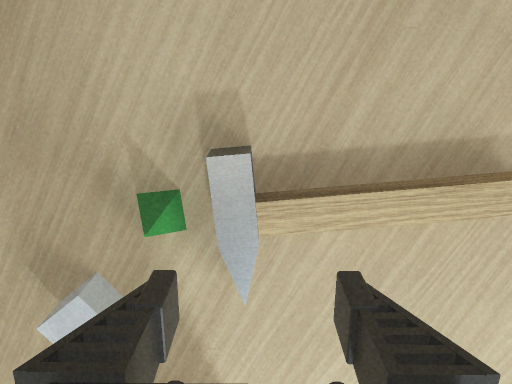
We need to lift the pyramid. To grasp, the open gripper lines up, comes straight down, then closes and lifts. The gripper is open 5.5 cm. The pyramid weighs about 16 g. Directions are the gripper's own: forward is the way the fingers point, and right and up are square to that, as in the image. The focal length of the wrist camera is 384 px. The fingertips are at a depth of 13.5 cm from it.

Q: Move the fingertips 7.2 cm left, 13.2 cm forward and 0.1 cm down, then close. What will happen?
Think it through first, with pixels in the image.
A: Open fingertips: (111, 190) and (192, 190)
Their height above the table: 2.7 cm
Way in: clear.
Between the pads: nothing. They close 0.9 cm to the side of it.
Answer: The fingers miss it, and close on air.

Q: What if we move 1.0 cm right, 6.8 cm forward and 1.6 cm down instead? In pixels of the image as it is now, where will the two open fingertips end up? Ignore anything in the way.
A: (223, 252) and (327, 252)

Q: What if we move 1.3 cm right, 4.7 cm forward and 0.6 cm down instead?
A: (225, 251) and (341, 252)

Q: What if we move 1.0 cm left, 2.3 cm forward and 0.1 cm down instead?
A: (164, 267) and (299, 268)
